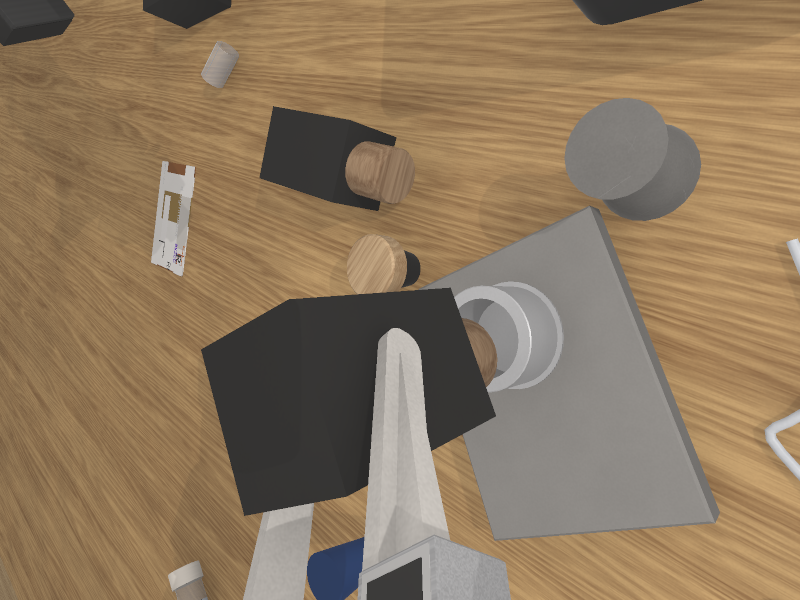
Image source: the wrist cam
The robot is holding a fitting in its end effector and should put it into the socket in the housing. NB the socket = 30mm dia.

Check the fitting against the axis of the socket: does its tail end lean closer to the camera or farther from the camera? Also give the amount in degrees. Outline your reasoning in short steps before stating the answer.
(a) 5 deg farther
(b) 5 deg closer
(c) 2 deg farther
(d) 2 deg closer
If it were straight, the fitting would be seen about 33° from end-on
It's seen about 31° from end-on
Its tail end leans 33 - 31 = 2° closer to the camera, so its tip points farther from the camera
Answer: d
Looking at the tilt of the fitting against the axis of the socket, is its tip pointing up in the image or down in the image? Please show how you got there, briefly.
Tip at (463, 356)
50 mm back along its center line: (368, 383)
If it were straight, that would be at (361, 373)
The difference has a component of 11.2 px down in the image
At about 3.84 px/mm, that's 11.2 / 3.84 = 2.9 mm
Its tail end leans asin(2.9 / 50) = 3° that way, so its tip points up in the image
Answer: Up
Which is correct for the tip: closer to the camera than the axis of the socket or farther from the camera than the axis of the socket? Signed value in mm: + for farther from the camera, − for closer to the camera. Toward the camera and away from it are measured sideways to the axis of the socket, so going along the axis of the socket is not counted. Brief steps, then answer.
Tip at (463, 356), socket at (481, 339)
Gap along the axis ≈ 17.3 mm
Pushed straight in, it lands at (489, 351)
Its miss has a component of 5.7 px closer to the camera
Scale that way ≈ 2.36 px/mm
Offset = 5.7 / 2.36 = 2.4 mm
Answer: -2.4
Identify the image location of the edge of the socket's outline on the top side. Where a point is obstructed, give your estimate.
(474, 299)
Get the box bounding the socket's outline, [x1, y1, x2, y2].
[447, 298, 518, 379]
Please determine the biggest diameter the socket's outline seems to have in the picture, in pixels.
81 px
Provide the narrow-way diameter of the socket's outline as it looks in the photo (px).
70 px
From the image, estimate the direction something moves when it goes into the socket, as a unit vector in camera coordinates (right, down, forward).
[0.64, -0.01, 0.77]
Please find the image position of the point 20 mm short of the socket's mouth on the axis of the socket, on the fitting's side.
(451, 342)
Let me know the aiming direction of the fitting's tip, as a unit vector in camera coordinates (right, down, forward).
[0.60, -0.06, 0.80]
